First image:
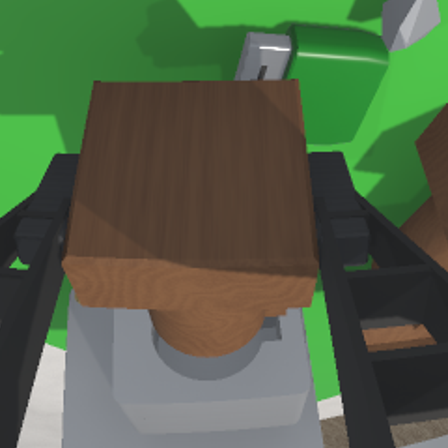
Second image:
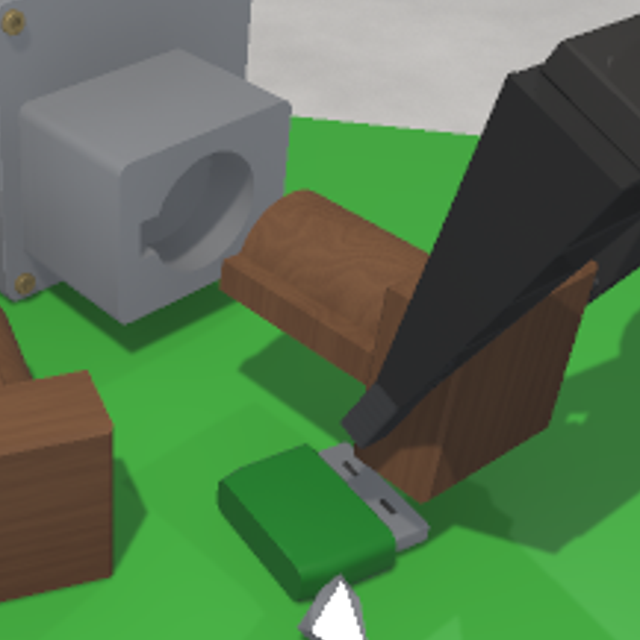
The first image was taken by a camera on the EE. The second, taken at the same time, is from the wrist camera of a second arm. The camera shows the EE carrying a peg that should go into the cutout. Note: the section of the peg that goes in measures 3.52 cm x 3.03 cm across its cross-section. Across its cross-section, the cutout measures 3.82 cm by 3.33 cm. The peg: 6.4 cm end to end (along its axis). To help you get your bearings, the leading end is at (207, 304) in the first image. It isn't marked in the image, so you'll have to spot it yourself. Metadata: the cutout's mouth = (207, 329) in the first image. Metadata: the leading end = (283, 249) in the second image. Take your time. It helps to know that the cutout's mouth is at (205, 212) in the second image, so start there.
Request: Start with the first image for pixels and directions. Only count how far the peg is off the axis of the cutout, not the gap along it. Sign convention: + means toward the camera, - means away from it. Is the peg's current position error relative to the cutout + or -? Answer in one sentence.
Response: The error is +.
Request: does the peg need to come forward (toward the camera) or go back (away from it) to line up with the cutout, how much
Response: back, 3.8 mm
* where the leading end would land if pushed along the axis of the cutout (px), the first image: (211, 340)
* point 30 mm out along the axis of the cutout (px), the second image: (292, 265)
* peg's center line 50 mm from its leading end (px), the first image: (195, 202)
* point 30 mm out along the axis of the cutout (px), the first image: (202, 287)
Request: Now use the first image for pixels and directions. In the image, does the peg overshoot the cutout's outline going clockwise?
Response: Yes.
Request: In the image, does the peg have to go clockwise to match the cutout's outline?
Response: No.
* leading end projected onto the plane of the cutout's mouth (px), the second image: (203, 201)
